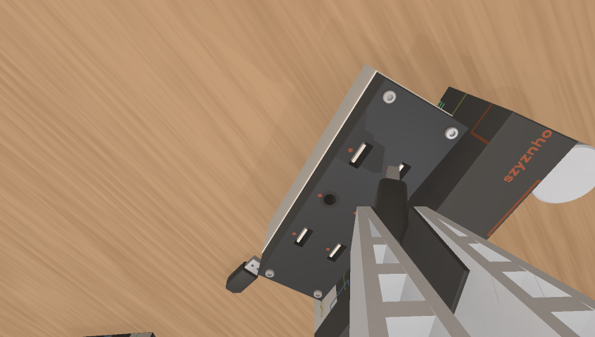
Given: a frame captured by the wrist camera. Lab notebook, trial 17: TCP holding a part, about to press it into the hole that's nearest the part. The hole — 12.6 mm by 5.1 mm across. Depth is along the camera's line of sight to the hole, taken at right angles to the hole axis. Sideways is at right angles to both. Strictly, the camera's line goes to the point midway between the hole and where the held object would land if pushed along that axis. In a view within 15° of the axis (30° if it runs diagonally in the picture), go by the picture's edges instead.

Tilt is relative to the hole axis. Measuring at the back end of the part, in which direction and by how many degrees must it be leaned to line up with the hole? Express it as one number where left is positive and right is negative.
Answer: -15°

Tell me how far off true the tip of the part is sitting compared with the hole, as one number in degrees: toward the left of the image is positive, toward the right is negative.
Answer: -15°

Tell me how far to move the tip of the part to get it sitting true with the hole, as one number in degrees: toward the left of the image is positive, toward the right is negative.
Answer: 15°

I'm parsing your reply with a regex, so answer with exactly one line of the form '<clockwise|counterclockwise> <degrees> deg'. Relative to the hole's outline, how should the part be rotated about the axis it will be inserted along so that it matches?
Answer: clockwise 25 deg

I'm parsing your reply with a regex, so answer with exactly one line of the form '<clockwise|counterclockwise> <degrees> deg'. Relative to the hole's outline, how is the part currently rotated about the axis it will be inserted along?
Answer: counterclockwise 25 deg

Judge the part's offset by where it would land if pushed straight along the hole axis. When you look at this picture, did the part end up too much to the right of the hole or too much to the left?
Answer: left

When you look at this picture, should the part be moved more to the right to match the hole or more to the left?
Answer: right

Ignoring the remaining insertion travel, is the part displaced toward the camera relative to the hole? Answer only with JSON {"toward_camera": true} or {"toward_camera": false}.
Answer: {"toward_camera": true}

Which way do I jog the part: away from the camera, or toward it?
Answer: away
